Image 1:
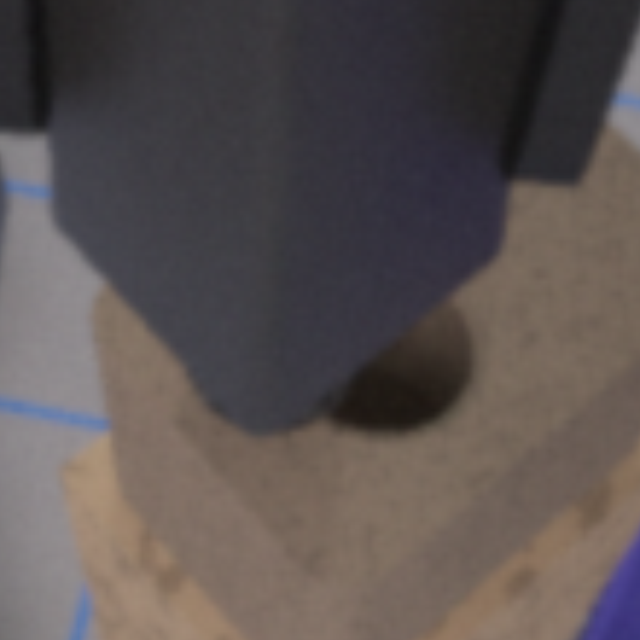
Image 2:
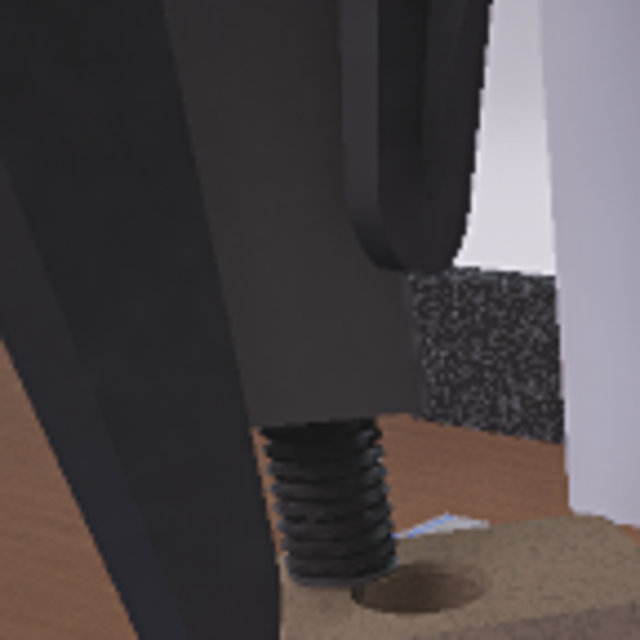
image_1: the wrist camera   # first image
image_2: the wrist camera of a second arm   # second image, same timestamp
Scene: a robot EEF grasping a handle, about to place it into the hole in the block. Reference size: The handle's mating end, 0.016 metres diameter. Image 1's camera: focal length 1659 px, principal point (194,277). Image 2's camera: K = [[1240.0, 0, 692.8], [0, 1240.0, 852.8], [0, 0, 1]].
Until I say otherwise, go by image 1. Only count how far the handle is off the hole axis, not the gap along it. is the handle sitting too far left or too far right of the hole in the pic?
too far left
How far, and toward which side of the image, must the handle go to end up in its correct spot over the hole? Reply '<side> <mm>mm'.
right 10.2mm
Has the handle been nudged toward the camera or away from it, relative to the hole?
Toward it
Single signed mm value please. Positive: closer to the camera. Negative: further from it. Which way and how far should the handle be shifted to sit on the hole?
-3.9
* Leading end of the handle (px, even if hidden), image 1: (269,358)
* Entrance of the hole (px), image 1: (383,343)
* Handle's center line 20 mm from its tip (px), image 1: (274,250)
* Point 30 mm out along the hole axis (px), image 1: (415,172)
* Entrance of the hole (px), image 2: (421,587)
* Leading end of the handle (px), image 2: (343,570)
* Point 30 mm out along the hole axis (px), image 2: (392,362)
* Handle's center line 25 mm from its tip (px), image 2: (313,384)
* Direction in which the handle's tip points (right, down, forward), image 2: [0.00, 0.83, 0.56]
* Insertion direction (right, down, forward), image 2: [0.00, 0.83, 0.56]
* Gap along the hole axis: 2.1 mm
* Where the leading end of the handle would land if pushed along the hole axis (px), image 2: (346,584)
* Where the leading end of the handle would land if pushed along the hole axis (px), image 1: (268,367)
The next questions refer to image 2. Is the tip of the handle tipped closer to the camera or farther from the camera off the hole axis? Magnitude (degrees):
0 degrees
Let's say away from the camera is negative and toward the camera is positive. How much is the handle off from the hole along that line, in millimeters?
-3.7 mm
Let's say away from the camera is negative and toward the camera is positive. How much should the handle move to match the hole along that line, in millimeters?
+3.7 mm
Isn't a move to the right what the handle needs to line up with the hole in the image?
Yes
